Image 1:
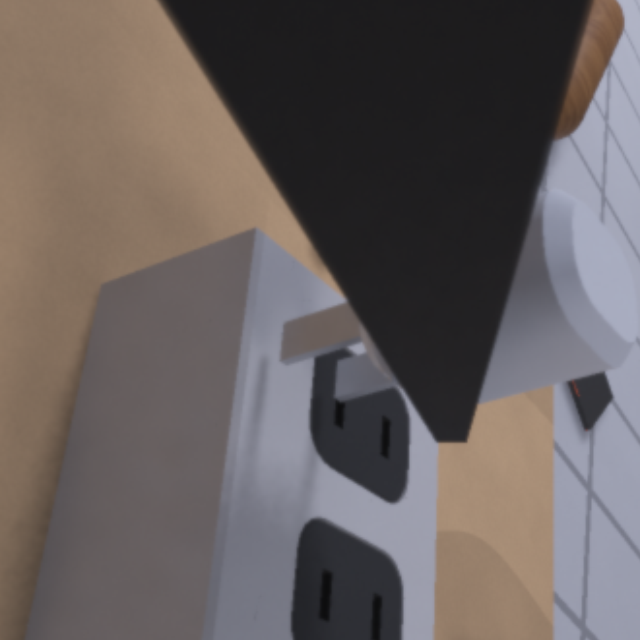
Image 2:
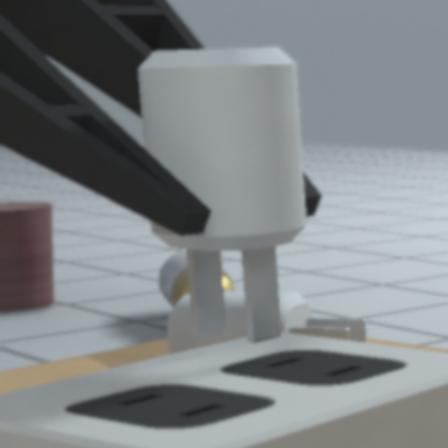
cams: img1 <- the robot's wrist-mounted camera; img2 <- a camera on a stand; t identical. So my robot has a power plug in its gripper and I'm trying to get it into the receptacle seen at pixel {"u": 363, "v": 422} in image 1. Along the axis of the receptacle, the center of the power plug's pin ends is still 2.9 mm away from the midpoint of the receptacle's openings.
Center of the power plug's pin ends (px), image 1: (311, 363)
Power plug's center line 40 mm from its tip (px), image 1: (557, 288)
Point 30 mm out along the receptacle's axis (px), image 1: (532, 378)
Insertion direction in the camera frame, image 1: [-0.88, 0.25, 0.41]
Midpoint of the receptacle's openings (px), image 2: (313, 366)
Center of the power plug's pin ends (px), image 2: (237, 337)
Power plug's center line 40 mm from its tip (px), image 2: (219, 93)
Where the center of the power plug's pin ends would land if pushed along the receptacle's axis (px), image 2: (237, 354)
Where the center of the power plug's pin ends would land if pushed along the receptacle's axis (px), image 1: (294, 368)

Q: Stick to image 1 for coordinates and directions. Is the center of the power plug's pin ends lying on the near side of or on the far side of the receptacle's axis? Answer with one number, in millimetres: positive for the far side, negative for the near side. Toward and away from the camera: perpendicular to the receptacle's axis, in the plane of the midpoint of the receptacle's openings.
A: -14

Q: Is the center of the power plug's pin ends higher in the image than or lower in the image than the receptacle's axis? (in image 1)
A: Higher

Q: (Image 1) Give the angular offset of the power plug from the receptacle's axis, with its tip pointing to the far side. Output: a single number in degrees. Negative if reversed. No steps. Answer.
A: 1.0

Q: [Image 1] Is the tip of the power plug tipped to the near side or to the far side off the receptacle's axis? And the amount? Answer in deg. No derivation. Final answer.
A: Far side, 1.0°

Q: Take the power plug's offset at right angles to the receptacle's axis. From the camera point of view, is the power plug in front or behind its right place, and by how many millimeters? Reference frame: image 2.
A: Behind, 13 mm

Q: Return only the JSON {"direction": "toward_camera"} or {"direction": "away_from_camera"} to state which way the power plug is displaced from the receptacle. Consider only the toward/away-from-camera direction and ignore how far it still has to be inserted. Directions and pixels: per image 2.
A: {"direction": "away_from_camera"}
